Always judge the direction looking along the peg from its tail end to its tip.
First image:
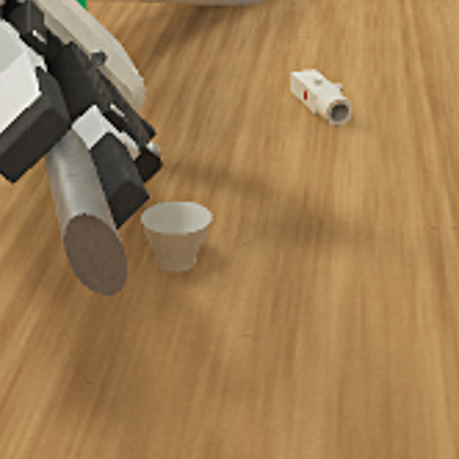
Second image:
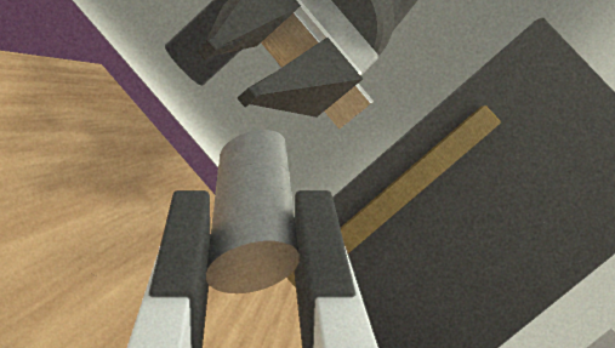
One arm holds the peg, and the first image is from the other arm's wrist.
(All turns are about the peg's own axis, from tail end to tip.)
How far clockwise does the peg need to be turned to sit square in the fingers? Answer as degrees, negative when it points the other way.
19.1
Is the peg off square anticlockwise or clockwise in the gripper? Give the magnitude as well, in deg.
19.1 degrees anticlockwise
